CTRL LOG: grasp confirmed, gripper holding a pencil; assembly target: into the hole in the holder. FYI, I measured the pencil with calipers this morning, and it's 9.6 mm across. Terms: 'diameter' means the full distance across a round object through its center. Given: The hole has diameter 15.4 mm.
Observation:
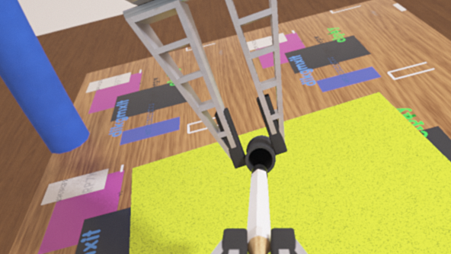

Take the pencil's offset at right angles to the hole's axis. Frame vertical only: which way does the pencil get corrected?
Toward the top

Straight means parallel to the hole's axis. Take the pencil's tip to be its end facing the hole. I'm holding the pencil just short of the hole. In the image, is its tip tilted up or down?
Up

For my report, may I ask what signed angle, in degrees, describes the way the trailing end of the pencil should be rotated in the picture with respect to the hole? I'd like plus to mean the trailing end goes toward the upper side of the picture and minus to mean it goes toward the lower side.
+3.7°

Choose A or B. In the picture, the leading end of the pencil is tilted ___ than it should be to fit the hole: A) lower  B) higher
B
